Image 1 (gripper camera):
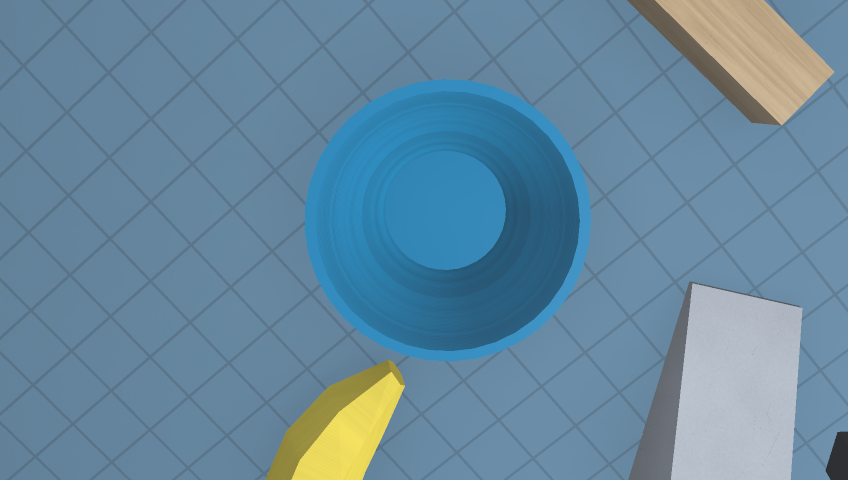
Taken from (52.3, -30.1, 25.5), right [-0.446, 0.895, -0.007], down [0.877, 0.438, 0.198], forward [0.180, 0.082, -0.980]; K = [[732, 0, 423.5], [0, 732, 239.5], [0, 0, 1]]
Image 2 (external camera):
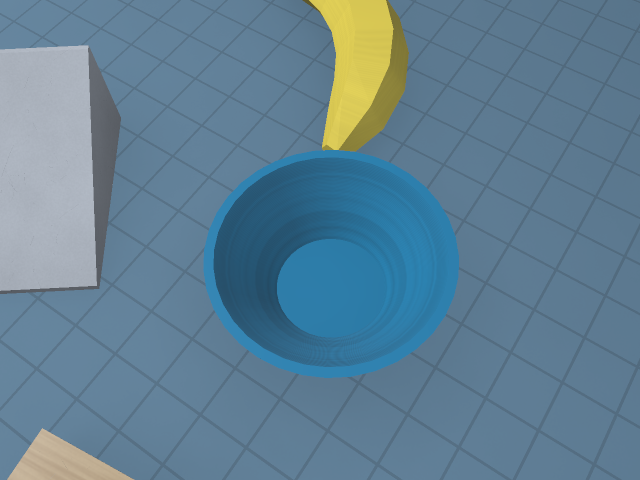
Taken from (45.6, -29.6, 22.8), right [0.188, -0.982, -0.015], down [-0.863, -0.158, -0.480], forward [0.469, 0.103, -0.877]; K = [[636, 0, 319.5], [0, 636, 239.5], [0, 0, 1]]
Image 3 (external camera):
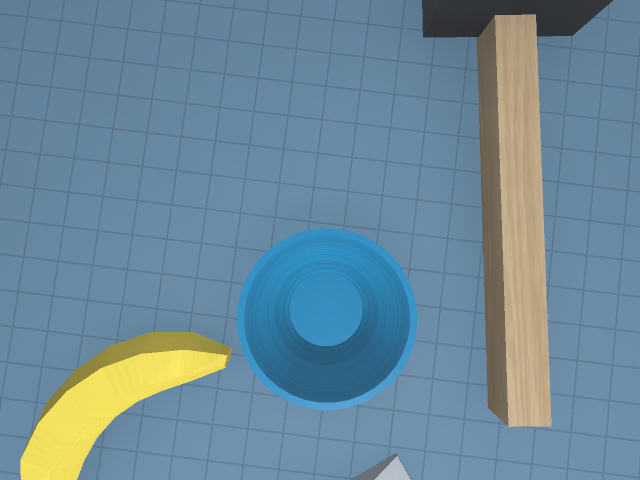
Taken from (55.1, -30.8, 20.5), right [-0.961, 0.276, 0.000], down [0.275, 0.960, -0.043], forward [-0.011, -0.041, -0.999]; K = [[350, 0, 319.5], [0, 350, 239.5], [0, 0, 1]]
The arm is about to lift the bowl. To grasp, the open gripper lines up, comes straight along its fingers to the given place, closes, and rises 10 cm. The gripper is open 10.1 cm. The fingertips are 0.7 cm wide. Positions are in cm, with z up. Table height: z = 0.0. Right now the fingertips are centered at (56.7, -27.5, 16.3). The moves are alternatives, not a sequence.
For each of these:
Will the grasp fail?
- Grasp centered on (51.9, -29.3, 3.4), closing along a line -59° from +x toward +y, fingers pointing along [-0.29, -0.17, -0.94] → Yes
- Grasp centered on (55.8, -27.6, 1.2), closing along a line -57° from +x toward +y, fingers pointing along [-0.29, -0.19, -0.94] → No
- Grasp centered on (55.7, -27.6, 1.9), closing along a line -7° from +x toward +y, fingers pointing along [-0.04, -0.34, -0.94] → No
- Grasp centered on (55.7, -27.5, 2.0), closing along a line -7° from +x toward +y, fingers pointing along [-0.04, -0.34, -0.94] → No
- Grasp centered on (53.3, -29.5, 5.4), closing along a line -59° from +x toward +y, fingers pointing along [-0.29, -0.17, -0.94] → Yes
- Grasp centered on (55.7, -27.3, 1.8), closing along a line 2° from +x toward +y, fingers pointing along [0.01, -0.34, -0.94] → No
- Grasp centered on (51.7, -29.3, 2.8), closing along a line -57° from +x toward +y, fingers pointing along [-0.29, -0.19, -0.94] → Yes
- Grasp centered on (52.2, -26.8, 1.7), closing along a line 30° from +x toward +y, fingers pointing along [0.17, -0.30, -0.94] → Yes
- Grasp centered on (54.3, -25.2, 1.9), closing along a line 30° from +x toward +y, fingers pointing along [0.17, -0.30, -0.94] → Yes
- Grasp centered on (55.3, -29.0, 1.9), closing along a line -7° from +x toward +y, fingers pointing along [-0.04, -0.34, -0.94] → No
